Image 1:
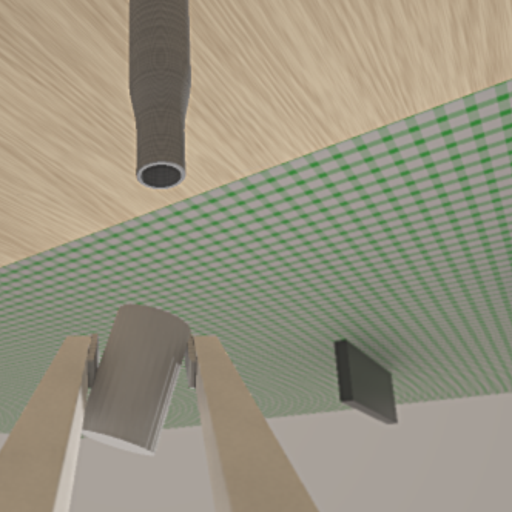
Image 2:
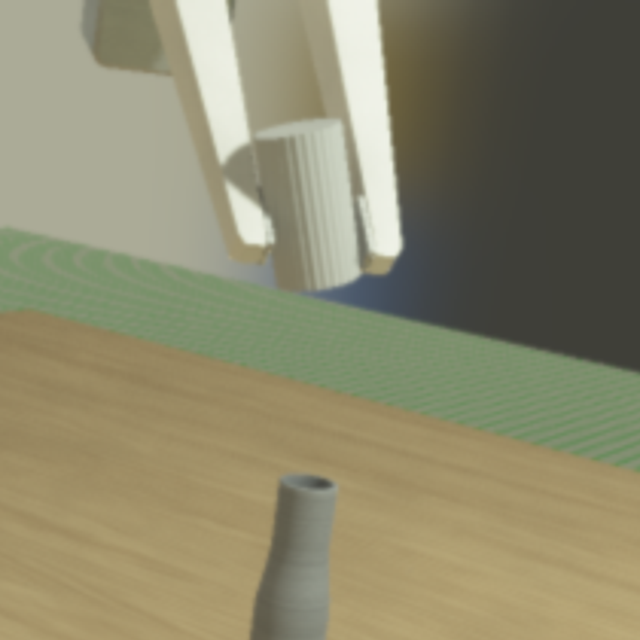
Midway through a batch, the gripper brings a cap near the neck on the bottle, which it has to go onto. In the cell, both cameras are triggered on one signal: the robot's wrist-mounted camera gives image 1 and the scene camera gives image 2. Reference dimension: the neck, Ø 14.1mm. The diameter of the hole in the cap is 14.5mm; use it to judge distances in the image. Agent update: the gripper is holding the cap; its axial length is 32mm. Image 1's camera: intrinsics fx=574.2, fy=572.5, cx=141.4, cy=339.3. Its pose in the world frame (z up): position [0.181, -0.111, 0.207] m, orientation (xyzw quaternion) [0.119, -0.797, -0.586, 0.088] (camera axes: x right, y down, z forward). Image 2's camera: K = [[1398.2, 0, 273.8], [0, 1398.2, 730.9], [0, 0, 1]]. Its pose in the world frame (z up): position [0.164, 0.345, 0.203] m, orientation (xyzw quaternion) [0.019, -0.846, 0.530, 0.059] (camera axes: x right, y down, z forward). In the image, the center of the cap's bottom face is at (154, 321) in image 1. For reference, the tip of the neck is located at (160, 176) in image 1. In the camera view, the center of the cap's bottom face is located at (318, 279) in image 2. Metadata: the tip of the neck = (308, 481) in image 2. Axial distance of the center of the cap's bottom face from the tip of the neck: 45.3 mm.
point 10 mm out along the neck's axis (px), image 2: (314, 440)

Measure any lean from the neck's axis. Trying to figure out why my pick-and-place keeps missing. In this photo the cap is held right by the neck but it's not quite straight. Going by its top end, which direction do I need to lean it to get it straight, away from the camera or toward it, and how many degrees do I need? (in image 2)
Away from the camera, 6°

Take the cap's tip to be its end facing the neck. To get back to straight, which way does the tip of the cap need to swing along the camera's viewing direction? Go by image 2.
Toward the camera

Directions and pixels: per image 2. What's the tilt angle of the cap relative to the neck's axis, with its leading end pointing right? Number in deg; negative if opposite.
16

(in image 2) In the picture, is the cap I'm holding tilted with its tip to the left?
No
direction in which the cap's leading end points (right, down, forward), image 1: [0.29, -0.91, 0.29]

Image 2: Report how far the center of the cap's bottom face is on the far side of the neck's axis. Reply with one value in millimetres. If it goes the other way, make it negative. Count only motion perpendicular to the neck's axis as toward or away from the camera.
3.9

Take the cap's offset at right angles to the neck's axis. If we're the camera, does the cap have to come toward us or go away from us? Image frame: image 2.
toward us

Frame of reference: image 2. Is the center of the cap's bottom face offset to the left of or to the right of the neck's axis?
left
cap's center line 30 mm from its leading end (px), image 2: (298, 138)
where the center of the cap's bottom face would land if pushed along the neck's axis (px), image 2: (292, 475)
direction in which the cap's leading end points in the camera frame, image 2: [0.16, 0.85, 0.51]
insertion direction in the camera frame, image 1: [0.00, -0.95, 0.30]
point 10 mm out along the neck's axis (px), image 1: (161, 207)
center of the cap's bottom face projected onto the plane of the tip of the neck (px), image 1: (153, 165)
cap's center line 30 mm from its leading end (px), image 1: (118, 435)
